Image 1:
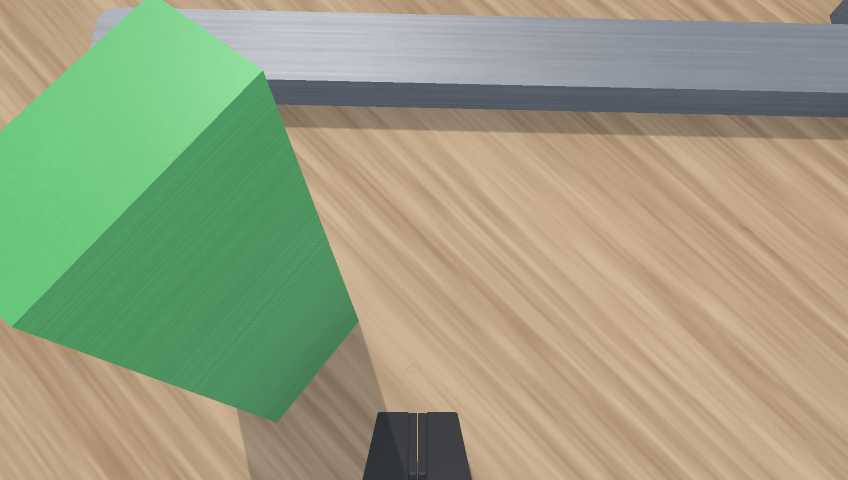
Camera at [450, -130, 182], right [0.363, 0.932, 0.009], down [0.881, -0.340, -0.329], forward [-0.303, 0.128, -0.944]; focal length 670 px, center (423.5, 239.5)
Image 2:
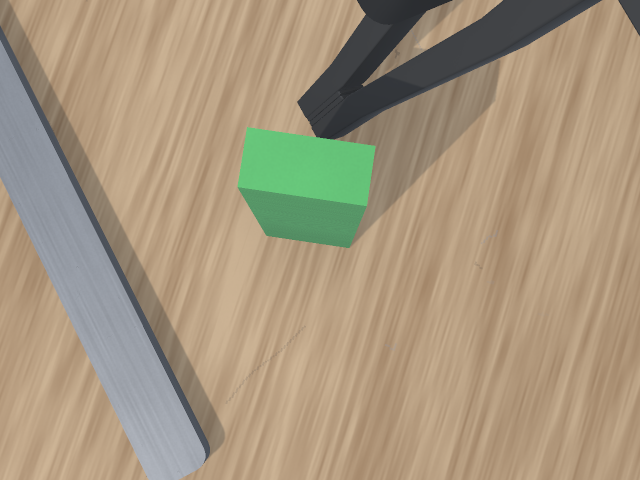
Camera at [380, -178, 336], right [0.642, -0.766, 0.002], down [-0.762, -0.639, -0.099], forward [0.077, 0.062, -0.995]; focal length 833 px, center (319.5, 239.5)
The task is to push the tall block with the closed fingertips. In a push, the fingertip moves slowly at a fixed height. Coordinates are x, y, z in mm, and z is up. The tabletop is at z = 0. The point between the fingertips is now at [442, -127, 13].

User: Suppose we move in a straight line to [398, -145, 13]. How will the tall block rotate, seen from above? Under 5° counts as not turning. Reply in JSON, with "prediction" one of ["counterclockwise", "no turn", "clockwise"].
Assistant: {"prediction": "counterclockwise"}

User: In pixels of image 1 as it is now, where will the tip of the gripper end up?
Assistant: [292, 297]

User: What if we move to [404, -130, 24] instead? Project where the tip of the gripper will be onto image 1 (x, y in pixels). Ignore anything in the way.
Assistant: [346, 287]
